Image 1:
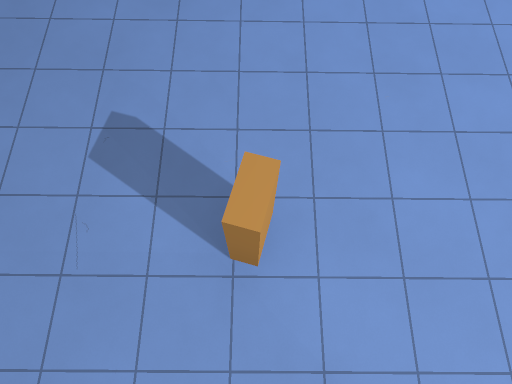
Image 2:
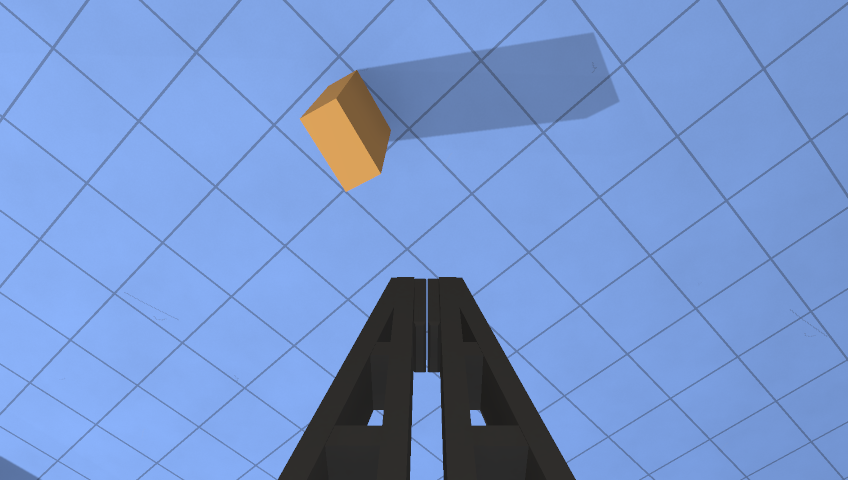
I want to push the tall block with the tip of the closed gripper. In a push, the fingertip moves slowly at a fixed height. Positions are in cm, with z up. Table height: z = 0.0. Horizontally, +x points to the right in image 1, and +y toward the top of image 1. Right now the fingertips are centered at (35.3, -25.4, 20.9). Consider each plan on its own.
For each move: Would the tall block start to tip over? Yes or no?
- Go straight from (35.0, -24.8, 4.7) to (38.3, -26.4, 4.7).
Yes
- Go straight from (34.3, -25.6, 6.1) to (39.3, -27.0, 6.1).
Yes
